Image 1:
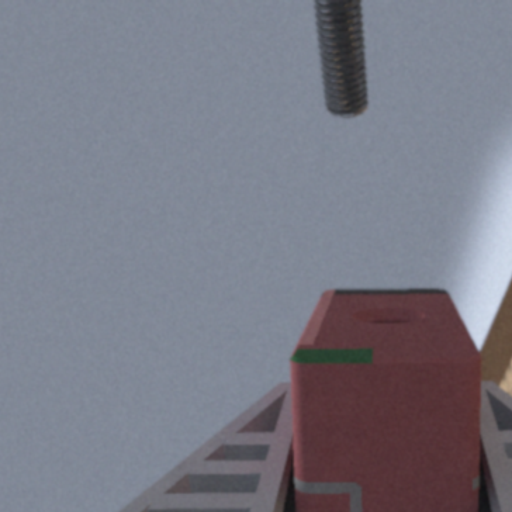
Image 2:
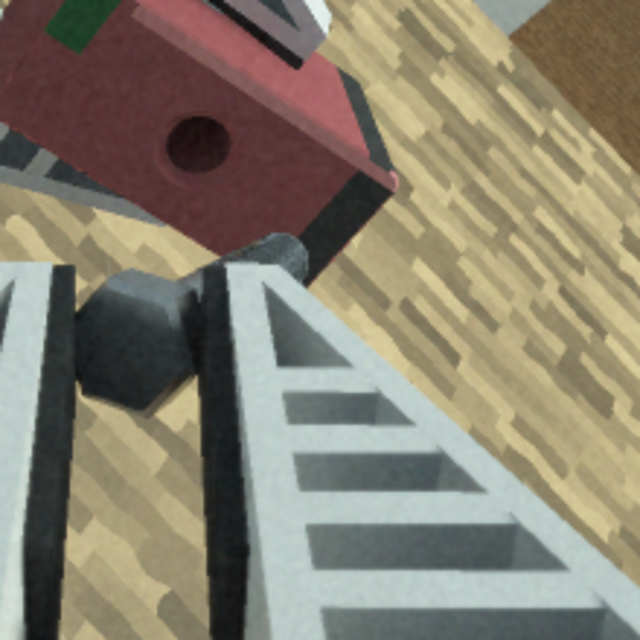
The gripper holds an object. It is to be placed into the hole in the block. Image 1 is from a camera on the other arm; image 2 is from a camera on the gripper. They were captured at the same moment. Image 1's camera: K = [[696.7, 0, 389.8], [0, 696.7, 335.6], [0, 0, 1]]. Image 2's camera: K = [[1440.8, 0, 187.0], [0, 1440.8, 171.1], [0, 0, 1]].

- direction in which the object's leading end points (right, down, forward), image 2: [0.35, -0.10, 0.93]
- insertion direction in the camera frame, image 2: [-0.07, -0.48, 0.88]
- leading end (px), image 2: (280,261)
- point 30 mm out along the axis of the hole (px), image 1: (386,90)

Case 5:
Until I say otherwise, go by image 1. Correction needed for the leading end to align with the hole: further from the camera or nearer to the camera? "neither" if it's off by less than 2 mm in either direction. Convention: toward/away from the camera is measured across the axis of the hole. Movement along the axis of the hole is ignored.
nearer

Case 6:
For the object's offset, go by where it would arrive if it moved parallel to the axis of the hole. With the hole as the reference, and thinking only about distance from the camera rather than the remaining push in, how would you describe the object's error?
Further from the camera than the target
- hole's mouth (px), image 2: (199,150)

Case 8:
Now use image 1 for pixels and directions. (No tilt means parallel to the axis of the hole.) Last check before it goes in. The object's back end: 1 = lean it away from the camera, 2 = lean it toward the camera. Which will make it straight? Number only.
1

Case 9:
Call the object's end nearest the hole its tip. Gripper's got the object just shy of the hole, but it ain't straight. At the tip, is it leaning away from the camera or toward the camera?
Away
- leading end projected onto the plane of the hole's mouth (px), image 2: (250,131)
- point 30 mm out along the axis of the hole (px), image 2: (222,293)

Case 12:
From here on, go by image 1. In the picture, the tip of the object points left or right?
right

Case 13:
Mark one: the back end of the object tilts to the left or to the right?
left
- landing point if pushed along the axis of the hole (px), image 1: (350,311)
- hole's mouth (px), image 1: (388,315)
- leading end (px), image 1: (347,108)

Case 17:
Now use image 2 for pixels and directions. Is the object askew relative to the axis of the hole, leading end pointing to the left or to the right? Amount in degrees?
19° right

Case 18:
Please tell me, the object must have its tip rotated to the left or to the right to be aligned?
To the left.
